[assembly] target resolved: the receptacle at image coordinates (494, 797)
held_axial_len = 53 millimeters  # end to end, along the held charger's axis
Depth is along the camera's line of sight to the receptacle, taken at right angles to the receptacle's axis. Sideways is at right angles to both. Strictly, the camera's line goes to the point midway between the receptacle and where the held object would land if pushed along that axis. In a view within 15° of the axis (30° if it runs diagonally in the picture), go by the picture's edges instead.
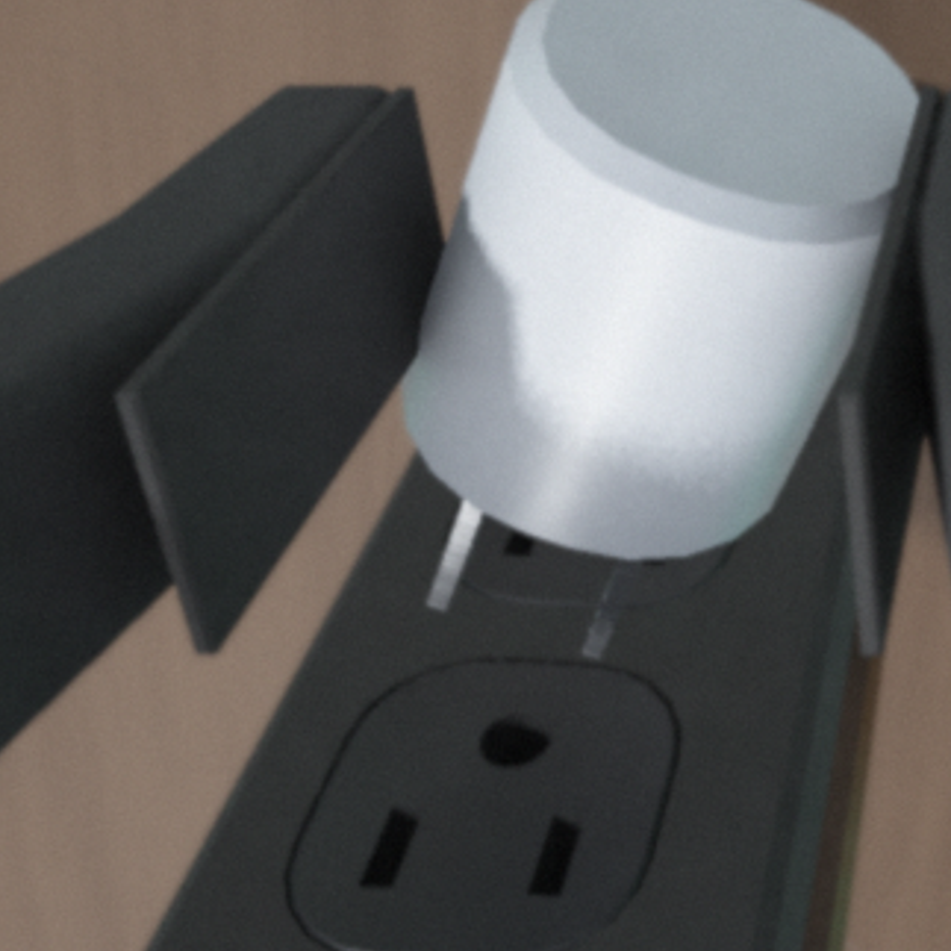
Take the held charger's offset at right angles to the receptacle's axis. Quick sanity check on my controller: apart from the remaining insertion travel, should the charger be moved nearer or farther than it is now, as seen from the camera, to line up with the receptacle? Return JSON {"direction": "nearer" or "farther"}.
{"direction": "nearer"}
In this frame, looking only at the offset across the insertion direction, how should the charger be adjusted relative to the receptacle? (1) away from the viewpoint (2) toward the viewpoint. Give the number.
2
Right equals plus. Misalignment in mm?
5.2 mm
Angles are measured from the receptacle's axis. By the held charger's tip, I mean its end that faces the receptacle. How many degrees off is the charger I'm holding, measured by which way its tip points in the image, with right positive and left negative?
-16°
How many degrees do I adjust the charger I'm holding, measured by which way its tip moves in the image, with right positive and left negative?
16°
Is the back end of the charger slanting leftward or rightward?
It slants rightward.
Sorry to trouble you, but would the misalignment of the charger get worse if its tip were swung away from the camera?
Yes
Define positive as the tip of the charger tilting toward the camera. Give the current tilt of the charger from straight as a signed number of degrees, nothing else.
-11
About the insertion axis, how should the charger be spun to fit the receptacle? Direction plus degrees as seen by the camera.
CCW 2°
